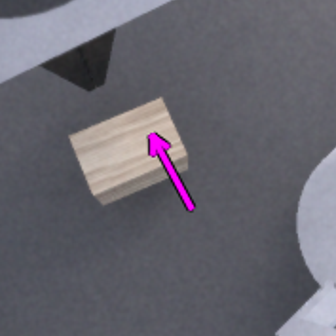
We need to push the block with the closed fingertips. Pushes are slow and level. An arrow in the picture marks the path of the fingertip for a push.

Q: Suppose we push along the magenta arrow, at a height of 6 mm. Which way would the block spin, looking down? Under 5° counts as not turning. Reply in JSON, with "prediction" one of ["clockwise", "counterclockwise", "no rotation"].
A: {"prediction": "counterclockwise"}
